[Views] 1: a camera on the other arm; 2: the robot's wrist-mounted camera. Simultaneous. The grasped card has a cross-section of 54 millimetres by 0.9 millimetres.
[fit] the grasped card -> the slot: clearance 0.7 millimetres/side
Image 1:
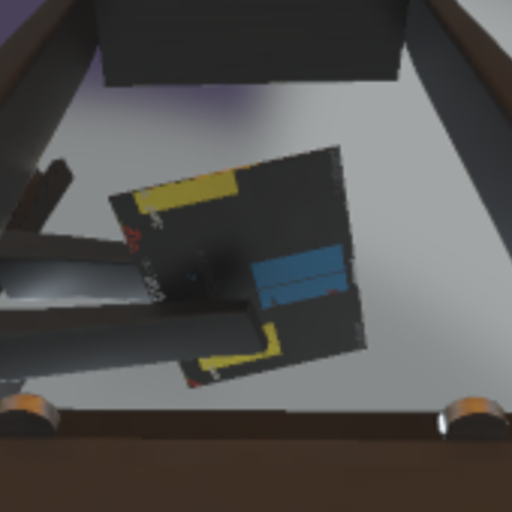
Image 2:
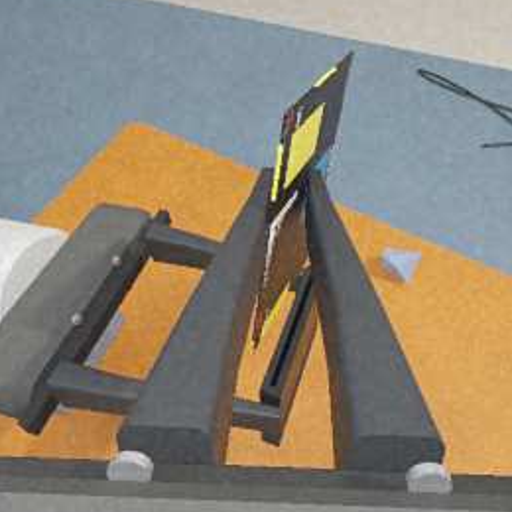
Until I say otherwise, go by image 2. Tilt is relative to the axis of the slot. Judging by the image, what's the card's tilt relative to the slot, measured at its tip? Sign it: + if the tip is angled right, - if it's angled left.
-6°

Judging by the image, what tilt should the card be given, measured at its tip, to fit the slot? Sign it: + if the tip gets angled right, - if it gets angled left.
6°

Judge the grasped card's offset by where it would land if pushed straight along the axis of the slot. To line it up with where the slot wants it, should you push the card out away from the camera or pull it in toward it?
Push out

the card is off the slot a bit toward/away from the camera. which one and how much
toward, 5.1 mm

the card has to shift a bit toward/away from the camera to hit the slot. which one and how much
away, 5.1 mm

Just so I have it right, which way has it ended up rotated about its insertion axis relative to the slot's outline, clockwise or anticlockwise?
Clockwise

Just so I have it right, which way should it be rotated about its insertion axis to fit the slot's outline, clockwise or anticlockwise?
Anticlockwise

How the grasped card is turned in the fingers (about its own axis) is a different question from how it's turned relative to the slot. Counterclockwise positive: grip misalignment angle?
-21°

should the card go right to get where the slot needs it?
yes

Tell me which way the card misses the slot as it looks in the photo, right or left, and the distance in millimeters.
Left, 5.0 millimeters

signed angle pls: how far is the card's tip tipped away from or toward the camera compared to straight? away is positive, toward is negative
-9°

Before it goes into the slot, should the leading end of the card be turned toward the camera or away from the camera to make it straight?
away

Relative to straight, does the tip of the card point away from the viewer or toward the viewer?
toward
